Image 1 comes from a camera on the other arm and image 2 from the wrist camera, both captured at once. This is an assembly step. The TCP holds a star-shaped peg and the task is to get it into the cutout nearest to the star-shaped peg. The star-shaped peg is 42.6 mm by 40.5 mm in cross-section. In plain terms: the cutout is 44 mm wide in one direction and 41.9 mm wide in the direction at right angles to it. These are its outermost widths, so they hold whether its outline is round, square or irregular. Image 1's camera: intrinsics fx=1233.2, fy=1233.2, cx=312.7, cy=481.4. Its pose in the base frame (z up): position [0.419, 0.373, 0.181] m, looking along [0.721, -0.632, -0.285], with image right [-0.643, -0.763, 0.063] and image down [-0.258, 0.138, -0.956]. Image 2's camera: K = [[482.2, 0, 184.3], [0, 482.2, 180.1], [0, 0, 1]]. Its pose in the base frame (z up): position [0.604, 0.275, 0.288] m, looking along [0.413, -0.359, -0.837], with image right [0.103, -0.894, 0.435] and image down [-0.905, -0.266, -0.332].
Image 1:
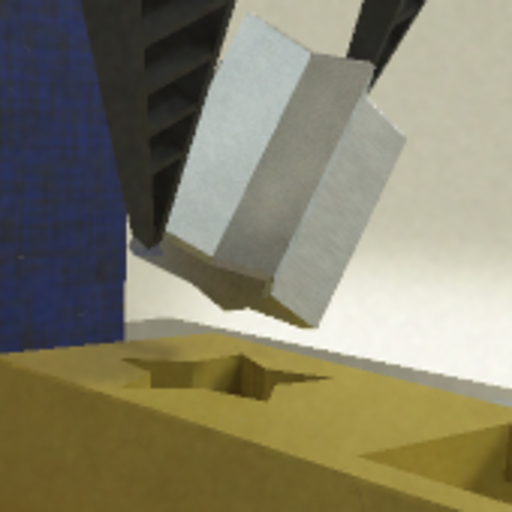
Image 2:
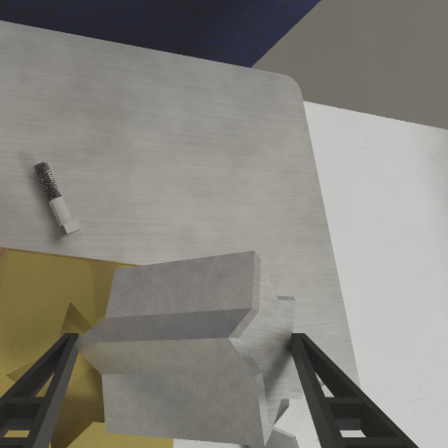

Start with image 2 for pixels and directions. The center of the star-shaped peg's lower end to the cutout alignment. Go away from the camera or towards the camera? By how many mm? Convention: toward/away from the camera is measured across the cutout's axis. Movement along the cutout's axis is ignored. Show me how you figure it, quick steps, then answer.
Image 2: leading end at (123, 347), cutout at (85, 377)
Image 1: leading end at (215, 282), cutout at (217, 375)
Let g be the gap along the axis, d the offset away from image 2's camera, and s the offset downward in image 2
s ≈ -7.8 mm
In image 2 it looks 9.9 mm out along the axis: 0.26 g + 0.96 d + 0.09 s = 9.9
In image 1 it looks 18.0 mm out along the axis: 0.98 g + 0.15 d - 0.14 s = 18.0
Solving: g = 16.2 mm, d = 6.6 mm
Answer: towards, 6.6 mm

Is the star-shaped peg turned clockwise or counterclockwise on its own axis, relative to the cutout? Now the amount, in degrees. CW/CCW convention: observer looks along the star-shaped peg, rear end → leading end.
counterclockwise, 2°

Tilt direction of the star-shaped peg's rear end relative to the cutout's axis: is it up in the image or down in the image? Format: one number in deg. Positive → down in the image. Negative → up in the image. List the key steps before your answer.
Leading end at (123, 347)
30 mm back along its center line: (214, 344)
If it were straight, that would be at (165, 341)
The difference has a component of 4.2 px down in the image
At about 4.28 px/mm, that's 4.2 / 4.28 = 1.0 mm
Its rear end leans asin(1.0 / 30) = 2° that way, so its leading end points up in the image
Answer: 2

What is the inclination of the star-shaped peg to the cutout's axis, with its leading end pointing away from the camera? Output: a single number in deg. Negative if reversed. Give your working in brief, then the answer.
Leading end at (123, 347)
30 mm back along its center line: (214, 344)
If it were straight, that would be at (165, 341)
The difference has a component of 57.4 px away from the camera
At about 3.63 px/mm, that's 57.4 / 3.63 = 15.8 mm
Its rear end leans asin(15.8 / 30) = 32° that way, so its leading end points towards the camera
Answer: -32
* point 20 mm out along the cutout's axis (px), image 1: (221, 270)
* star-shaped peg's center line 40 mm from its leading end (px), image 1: (300, 108)
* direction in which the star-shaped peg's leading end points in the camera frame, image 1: [-0.42, 0.90, -0.13]
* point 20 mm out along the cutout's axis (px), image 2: (104, 378)
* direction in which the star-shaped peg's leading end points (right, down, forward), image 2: [-0.84, 0.19, 0.50]
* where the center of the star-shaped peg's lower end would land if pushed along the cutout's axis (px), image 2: (106, 349)
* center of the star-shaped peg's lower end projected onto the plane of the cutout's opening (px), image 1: (212, 364)

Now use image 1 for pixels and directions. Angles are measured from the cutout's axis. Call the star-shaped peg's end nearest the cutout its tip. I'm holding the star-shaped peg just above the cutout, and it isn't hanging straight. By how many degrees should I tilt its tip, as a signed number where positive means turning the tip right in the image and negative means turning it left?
23°

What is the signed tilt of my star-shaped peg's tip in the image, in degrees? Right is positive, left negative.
-23°

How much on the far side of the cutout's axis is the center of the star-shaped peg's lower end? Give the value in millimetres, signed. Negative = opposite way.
10.2

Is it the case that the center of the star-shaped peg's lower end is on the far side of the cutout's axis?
yes
